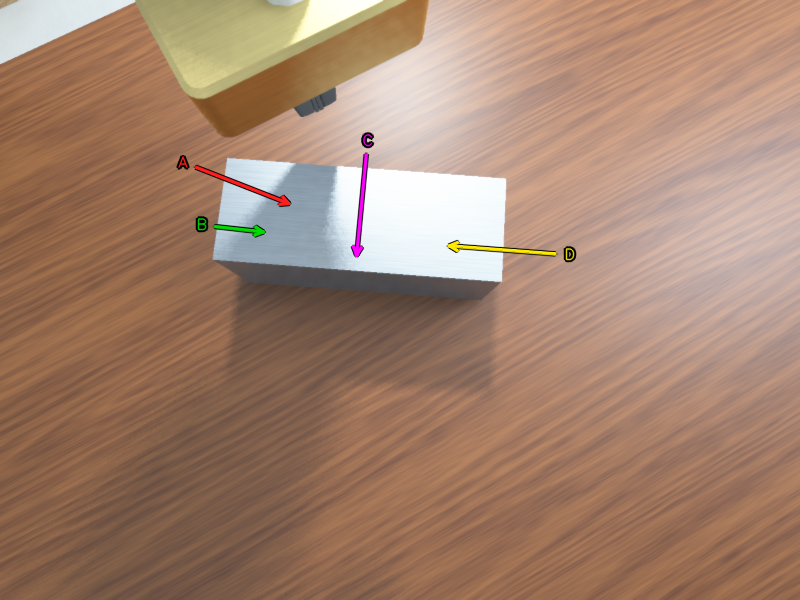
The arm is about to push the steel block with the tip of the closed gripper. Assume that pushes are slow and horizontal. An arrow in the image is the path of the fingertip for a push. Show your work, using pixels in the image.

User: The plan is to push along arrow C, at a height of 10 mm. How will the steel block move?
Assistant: Center of mass: (365, 235)
Path: (366, 154) to (356, 255)
Looking along the push, its line passes 7 mm right of the center of mass.
Pushing on the right turns it counterclockwise.
Answer: It slides, and turns counterclockwise by about 25° (seen from above).
